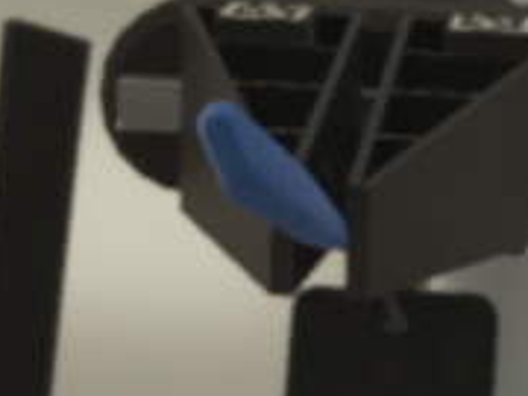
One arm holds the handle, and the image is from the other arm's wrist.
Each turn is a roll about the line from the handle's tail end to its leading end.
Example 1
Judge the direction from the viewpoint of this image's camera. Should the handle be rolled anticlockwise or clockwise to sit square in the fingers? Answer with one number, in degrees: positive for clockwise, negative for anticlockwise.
27.6
